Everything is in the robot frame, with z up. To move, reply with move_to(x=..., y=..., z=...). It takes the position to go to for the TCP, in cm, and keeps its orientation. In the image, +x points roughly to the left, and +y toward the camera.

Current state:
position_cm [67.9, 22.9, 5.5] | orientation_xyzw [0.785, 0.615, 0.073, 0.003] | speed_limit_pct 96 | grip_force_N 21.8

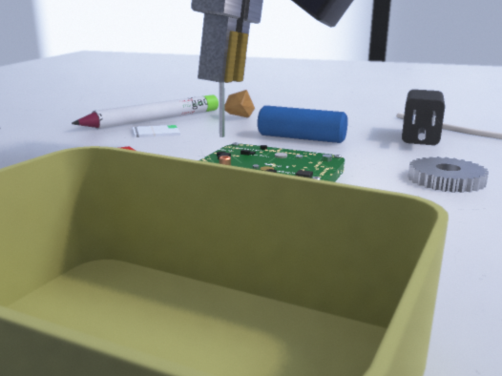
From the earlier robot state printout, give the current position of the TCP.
[67.9, 22.9, 5.5]
